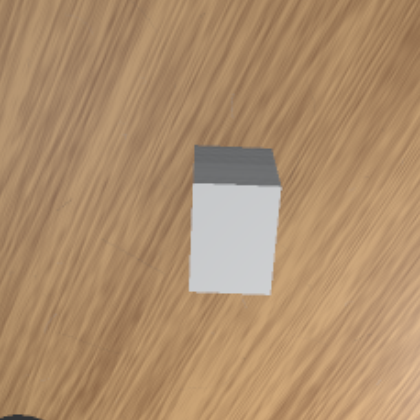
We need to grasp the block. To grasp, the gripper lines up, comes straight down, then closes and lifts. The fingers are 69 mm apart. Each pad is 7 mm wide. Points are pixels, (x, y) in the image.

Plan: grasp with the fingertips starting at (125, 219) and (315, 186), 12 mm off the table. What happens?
It's held firmly, and lifts cleanly.
